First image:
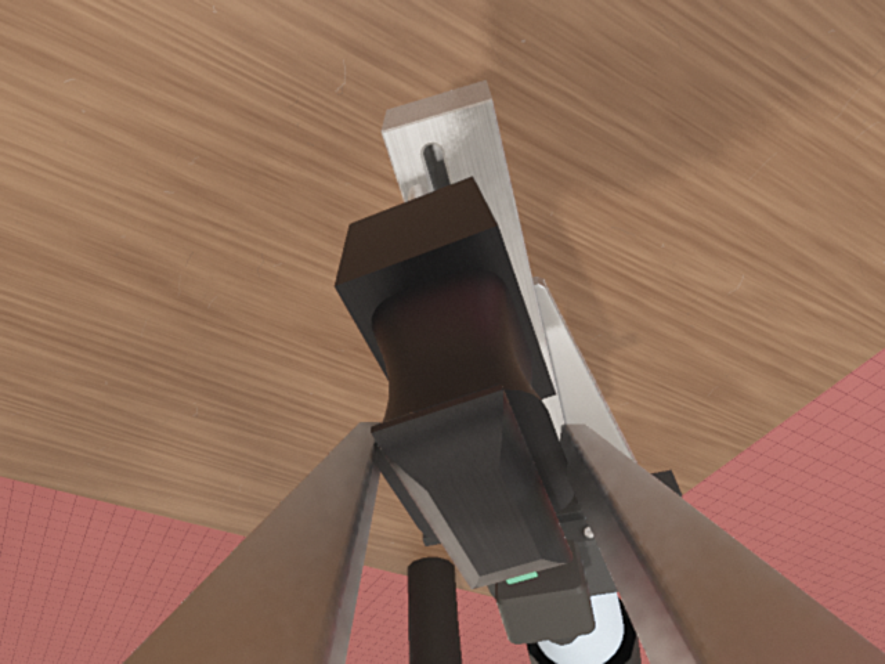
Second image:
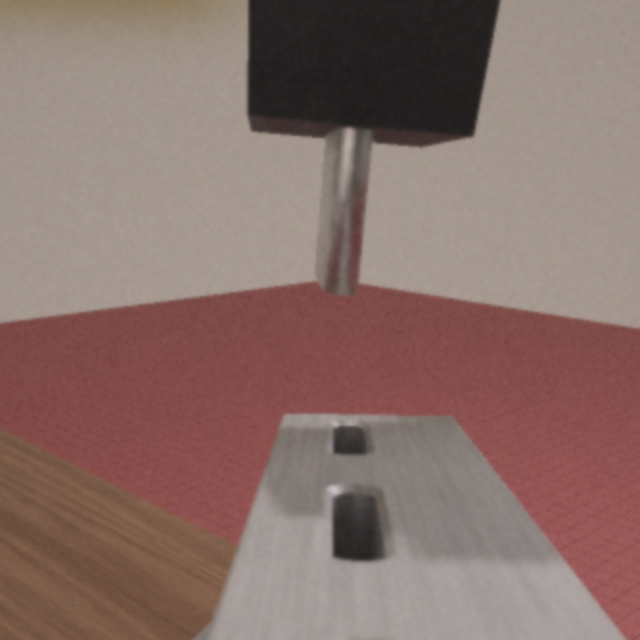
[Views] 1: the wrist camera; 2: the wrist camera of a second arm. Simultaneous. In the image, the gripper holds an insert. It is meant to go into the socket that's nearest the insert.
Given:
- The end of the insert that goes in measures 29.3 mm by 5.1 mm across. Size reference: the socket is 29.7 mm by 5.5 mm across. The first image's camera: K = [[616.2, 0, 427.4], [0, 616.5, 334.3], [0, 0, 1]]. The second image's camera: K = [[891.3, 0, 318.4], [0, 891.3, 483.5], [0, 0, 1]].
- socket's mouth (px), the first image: x=443, y=192
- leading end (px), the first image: x=433, y=229
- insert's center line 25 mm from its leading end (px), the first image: x=442, y=278
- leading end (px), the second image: x=334, y=284
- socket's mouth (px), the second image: x=349, y=435
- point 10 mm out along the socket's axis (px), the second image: x=351, y=376
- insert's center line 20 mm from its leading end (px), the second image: x=345, y=152
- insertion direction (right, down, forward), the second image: [-0.01, 0.97, 0.24]
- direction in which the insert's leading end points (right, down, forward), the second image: [-0.08, 0.94, 0.32]
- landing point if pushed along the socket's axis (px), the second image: x=331, y=436
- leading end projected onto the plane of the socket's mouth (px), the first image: x=434, y=196
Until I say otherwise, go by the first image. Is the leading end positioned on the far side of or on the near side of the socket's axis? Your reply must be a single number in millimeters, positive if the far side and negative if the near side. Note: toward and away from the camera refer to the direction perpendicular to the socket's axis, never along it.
+1.1
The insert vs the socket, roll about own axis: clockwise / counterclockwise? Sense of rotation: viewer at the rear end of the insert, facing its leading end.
counterclockwise
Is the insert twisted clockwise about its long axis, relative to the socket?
no
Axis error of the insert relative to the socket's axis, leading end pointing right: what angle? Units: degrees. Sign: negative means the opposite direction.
-5
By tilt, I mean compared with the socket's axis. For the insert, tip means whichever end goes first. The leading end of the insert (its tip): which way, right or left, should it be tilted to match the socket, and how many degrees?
Right, 5°
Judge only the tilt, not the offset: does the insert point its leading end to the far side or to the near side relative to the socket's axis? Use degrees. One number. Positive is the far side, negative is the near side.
-3
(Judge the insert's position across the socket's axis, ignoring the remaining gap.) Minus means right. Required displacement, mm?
-2.8 mm
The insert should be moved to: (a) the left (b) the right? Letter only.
b
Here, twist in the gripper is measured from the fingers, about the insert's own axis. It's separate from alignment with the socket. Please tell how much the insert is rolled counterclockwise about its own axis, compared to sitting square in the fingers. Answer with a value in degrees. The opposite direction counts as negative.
+21
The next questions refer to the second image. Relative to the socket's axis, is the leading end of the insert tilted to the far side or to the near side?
far side
